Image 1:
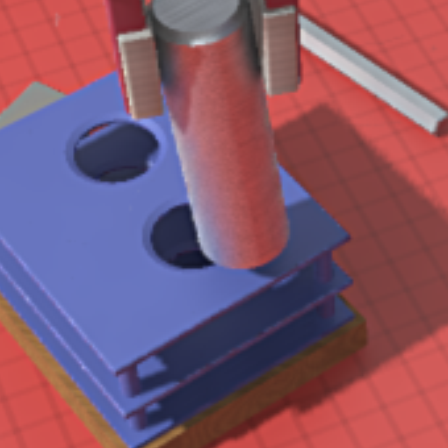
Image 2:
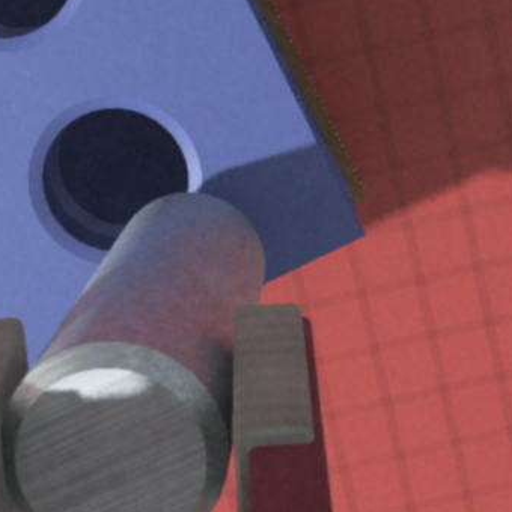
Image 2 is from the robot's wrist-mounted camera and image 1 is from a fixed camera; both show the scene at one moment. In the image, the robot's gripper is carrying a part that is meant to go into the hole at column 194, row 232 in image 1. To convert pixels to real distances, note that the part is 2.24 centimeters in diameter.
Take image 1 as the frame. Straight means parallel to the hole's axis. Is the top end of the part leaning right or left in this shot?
Left.
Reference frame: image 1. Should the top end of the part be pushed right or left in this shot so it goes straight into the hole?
Right.
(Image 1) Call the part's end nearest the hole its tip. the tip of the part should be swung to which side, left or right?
left
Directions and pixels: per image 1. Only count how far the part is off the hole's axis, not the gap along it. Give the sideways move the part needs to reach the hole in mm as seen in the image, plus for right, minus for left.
-12 mm
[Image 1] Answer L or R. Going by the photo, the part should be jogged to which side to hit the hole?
L
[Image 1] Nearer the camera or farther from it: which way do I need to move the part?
Farther from it.
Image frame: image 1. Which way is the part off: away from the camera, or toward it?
toward
